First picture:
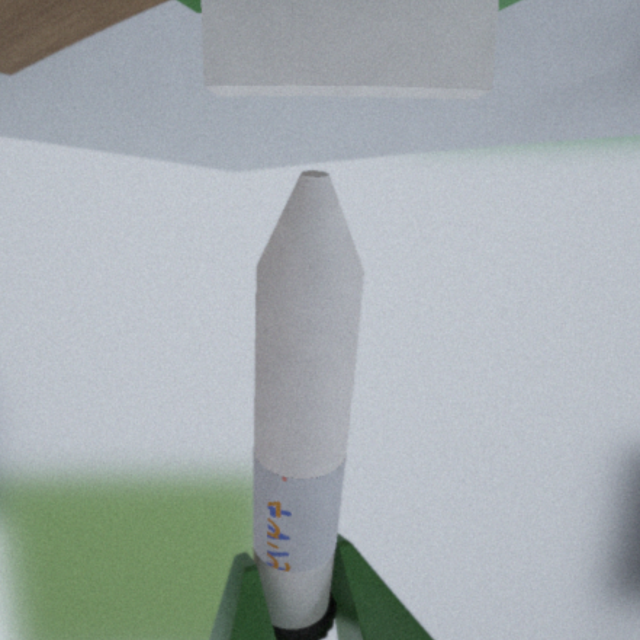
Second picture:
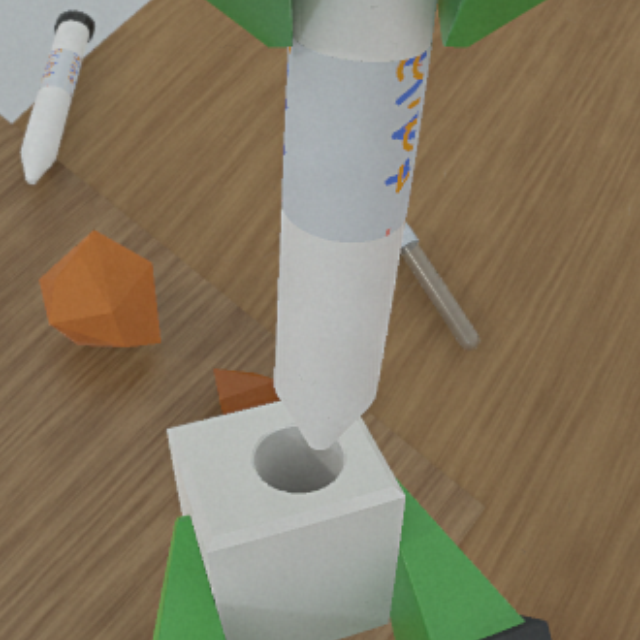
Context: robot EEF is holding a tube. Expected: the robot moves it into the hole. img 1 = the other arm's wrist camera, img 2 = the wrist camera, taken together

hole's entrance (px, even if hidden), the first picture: (320, 78)
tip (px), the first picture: (315, 173)
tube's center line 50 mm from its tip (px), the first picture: (299, 457)
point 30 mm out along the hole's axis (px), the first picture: (317, 261)
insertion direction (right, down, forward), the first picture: [0.00, -0.91, -0.42]
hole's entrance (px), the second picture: (299, 456)
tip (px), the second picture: (319, 440)
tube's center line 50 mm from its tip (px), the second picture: (345, 190)
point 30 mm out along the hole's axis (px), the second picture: (296, 330)
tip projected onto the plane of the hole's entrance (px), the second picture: (319, 487)
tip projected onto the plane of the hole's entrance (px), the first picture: (316, 89)
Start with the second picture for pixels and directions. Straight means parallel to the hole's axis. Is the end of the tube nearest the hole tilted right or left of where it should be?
left
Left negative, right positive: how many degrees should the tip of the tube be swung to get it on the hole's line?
4°
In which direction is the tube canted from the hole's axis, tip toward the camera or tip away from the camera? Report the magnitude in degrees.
away, 4°
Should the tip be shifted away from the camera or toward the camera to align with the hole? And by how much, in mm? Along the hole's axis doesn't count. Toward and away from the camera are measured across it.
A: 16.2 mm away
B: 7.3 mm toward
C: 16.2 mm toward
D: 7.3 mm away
D
